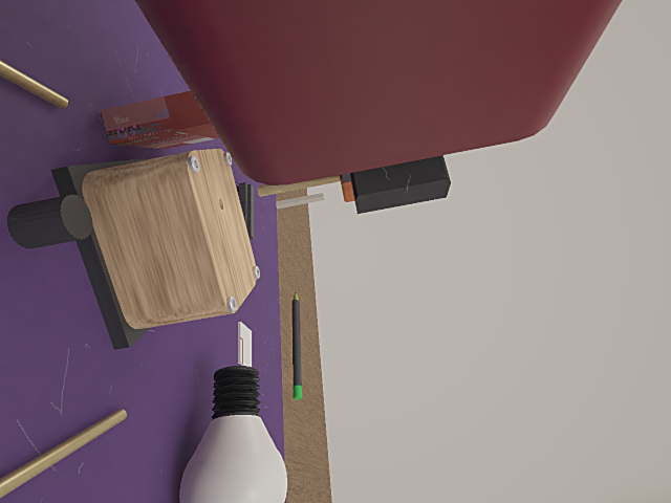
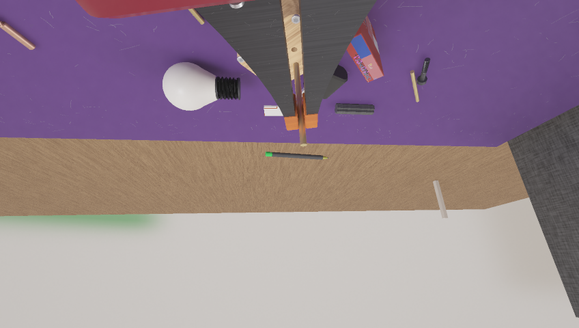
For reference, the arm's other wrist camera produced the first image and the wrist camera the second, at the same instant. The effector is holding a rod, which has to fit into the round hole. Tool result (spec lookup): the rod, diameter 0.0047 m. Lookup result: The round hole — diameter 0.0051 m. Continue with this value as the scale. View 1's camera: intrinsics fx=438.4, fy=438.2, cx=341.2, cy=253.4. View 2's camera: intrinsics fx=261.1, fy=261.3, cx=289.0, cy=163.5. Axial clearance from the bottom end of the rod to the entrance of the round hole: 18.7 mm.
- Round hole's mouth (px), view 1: (221, 203)
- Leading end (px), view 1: (258, 191)
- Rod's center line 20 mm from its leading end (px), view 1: (303, 183)
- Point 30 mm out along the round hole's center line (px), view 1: (285, 191)
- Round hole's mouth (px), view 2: (294, 49)
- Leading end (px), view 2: (296, 64)
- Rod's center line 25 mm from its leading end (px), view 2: (298, 91)
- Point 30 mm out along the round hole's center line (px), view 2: (295, 78)
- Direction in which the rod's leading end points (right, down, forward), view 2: [-0.07, -0.94, 0.33]
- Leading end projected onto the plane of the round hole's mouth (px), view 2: (294, 46)
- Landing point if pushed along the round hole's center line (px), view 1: (218, 199)
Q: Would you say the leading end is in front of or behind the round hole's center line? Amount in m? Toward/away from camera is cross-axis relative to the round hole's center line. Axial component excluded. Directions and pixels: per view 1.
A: In front, 0.0025 m
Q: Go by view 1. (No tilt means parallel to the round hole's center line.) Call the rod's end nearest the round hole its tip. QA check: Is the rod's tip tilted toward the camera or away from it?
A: The tip is tilted 3° toward the camera.
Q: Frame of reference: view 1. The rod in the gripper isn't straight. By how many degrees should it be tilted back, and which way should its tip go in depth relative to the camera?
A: 3°, tip away from the camera
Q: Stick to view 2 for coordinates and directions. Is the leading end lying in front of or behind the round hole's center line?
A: In front
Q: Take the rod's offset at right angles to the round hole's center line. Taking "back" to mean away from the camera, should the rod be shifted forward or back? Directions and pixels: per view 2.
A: back
